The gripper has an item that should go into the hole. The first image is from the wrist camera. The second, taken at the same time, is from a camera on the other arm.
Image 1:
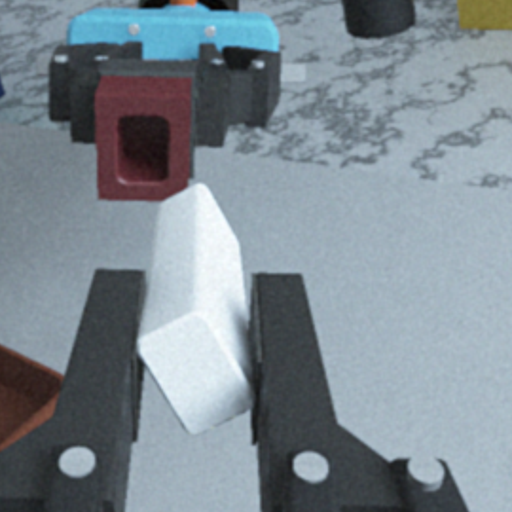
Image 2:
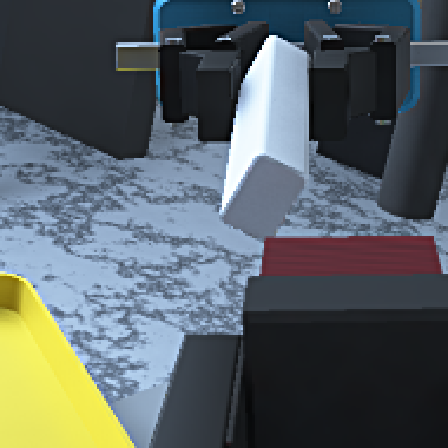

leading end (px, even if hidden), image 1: (198, 226)
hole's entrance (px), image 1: (142, 150)
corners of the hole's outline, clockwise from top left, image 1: (116, 116), (168, 117), (167, 183), (117, 182)
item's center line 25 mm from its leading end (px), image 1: (197, 267)
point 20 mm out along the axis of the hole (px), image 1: (137, 180)
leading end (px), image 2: (263, 200)
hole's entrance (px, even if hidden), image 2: (349, 329)
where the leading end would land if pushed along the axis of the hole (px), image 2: (246, 308)
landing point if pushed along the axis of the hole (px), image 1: (200, 138)
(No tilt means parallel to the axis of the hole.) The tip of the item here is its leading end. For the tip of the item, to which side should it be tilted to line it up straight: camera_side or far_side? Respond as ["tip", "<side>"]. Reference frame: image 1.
["tip", "camera_side"]
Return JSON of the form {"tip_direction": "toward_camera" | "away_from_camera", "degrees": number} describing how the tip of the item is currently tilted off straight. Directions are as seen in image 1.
{"tip_direction": "away_from_camera", "degrees": 10}
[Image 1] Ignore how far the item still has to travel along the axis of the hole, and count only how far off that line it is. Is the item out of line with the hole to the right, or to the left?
right
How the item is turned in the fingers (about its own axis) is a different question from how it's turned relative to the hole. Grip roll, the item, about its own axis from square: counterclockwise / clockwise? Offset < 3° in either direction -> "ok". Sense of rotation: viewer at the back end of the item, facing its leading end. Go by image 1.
counterclockwise
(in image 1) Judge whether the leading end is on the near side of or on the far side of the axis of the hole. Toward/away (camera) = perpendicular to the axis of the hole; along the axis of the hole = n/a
near side
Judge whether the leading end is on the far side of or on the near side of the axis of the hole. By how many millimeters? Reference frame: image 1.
5.7 mm to the near side
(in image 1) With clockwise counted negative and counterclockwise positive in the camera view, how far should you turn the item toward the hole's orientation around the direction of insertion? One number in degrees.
-30°
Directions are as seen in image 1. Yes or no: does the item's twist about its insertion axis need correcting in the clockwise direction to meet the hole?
Yes
